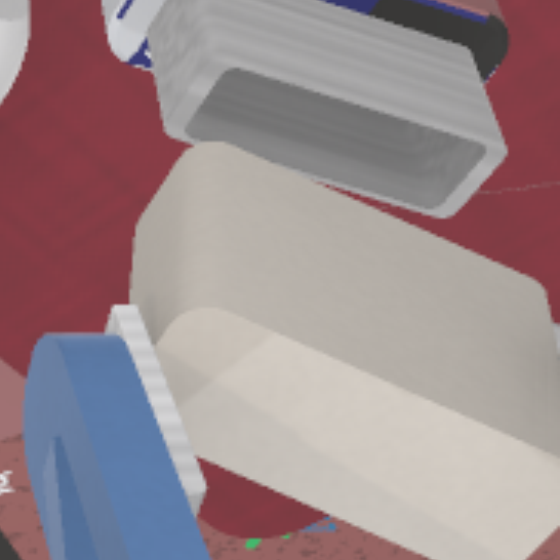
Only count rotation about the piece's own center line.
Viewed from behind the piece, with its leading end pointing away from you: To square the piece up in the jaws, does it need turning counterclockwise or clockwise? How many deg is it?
18° counterclockwise
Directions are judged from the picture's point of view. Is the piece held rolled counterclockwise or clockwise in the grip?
Clockwise
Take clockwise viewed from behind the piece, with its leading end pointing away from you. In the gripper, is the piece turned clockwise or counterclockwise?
Clockwise
